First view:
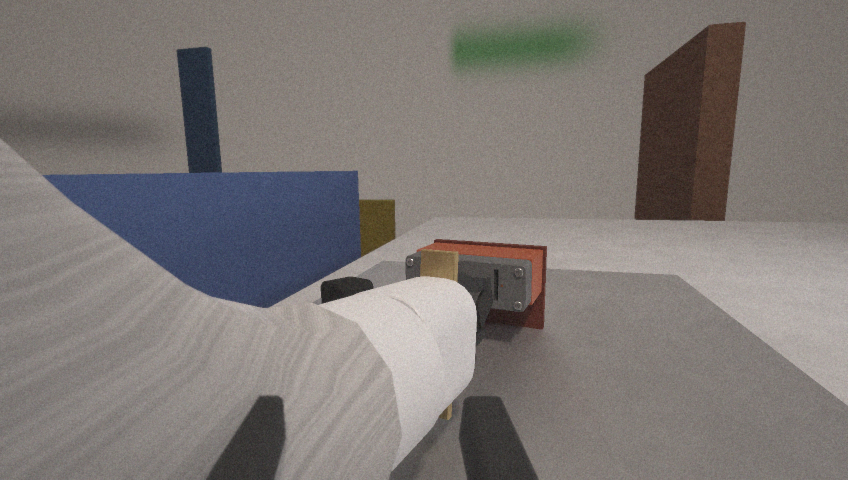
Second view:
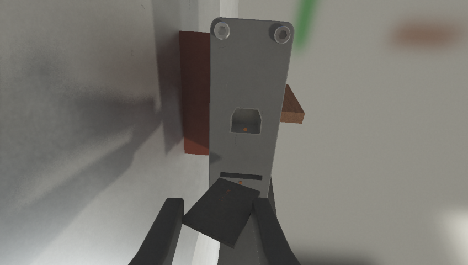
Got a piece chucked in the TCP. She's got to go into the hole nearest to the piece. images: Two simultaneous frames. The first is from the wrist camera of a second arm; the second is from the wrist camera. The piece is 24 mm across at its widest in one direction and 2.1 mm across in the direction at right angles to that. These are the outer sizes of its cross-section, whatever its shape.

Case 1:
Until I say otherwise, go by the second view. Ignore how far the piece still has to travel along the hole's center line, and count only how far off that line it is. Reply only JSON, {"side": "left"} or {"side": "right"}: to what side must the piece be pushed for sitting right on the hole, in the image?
{"side": "right"}
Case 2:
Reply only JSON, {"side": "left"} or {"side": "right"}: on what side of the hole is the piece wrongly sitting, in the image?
{"side": "left"}
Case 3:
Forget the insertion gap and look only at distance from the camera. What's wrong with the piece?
Too close to the camera.
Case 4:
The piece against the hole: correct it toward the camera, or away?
away
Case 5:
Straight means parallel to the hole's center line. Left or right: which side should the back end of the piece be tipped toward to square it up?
Right
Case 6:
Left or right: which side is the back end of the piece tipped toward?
Left
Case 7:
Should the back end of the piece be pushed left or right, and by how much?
Right, 22°
